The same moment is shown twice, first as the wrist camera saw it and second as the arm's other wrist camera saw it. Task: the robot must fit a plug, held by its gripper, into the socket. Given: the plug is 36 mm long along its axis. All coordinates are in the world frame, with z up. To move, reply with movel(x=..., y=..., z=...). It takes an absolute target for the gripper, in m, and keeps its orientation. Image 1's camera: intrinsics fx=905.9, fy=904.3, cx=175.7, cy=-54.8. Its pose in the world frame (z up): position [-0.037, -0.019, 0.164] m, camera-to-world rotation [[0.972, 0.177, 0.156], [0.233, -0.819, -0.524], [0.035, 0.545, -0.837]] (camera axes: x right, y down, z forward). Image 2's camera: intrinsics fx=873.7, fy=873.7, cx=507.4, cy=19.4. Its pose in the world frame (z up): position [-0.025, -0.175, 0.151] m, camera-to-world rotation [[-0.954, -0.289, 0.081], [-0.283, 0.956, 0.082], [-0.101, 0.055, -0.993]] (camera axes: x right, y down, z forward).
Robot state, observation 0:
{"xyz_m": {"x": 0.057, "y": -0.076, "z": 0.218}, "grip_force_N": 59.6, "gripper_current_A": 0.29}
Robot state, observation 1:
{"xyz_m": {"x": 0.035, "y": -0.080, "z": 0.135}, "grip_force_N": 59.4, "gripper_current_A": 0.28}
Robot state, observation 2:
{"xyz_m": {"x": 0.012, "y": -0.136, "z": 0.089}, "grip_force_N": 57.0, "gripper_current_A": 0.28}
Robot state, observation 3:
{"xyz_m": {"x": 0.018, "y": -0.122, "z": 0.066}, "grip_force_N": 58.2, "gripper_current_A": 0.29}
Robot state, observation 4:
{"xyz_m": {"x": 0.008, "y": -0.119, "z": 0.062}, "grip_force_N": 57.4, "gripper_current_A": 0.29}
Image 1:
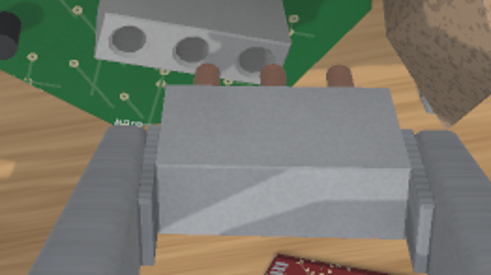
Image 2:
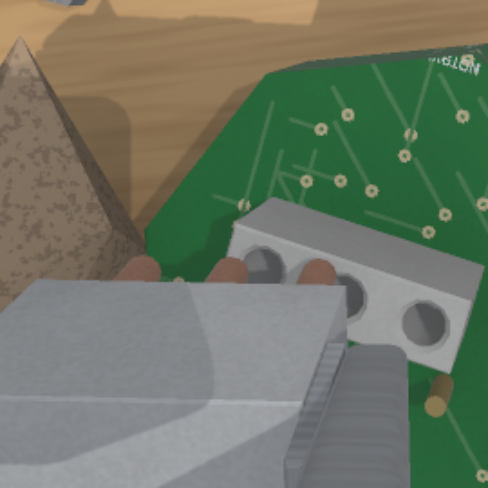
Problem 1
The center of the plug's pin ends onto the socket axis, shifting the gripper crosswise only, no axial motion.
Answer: movel(x=-0.007, y=-0.119, z=0.062)

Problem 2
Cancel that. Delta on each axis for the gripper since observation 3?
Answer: {"x": -0.010, "y": 0.003, "z": -0.004}

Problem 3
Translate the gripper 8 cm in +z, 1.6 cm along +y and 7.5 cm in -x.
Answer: movel(x=-0.067, y=-0.103, z=0.142)

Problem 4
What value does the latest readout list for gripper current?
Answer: 0.29 A
